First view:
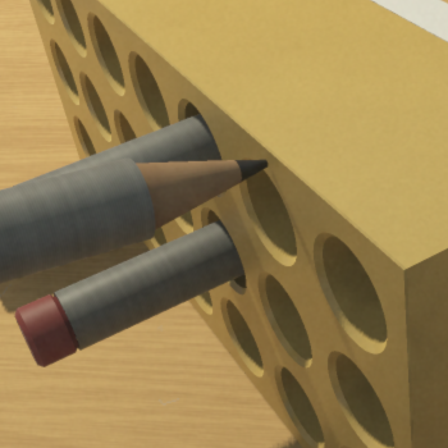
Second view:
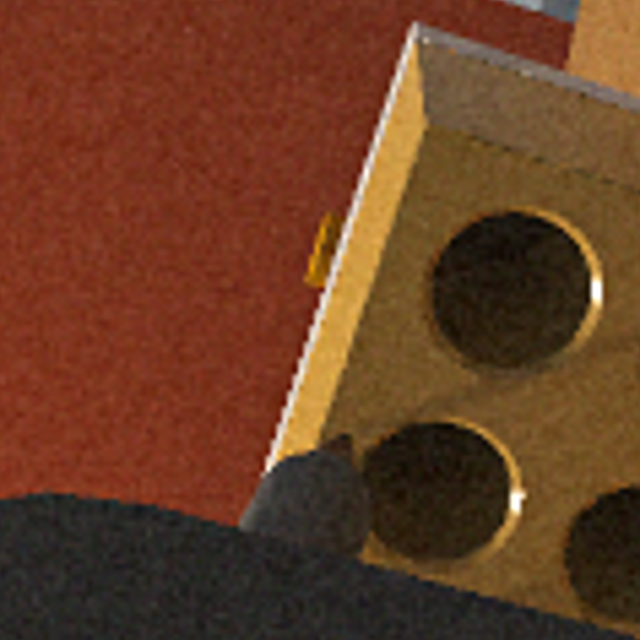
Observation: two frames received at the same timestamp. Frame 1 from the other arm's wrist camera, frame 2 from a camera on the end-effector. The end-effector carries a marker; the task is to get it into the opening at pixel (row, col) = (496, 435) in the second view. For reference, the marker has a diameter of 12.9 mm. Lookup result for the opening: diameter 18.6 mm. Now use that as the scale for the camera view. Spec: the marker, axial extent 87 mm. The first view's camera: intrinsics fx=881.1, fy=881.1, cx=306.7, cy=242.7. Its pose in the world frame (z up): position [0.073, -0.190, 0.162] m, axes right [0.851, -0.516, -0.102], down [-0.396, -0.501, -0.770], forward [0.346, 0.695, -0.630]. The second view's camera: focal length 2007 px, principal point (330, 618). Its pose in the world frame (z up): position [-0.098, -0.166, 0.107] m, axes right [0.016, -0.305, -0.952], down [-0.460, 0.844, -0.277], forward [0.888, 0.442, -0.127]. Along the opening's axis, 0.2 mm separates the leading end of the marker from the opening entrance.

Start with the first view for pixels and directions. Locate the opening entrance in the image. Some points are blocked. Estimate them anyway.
(266, 212)

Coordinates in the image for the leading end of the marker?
(266, 163)

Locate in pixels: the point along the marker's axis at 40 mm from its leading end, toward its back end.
(24, 230)

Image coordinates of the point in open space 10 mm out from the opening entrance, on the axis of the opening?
(216, 234)

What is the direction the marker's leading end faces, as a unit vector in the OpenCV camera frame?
[0.86, -0.28, 0.43]

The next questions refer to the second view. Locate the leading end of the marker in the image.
(344, 438)

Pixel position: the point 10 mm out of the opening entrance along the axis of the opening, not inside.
(438, 532)

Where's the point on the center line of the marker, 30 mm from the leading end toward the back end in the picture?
(303, 533)

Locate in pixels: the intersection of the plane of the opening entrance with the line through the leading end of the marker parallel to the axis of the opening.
(345, 437)

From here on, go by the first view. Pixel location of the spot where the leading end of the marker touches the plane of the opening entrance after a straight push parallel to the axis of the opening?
(267, 162)

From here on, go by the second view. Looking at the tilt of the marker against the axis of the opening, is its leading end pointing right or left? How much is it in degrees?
Right, 7.7°

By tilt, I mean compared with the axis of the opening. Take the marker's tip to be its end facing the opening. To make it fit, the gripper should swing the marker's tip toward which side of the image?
Left

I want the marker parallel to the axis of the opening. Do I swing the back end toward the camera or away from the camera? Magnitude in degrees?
Away, 2.9°

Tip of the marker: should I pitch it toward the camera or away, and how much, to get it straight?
Toward, 2.9°

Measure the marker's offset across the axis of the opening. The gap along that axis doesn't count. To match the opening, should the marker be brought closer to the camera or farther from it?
Farther

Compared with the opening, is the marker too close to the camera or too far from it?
Too close

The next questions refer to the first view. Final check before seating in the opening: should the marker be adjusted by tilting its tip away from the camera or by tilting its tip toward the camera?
It should be adjusted by tilting its tip 5.2° toward the camera.

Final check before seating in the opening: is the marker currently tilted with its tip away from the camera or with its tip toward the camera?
It is tilted with its tip 5.2° away from the camera.

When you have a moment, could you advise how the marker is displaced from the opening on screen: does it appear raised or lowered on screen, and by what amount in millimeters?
Raised, 7.7 mm

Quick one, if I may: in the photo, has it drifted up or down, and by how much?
Up, 7.7 mm
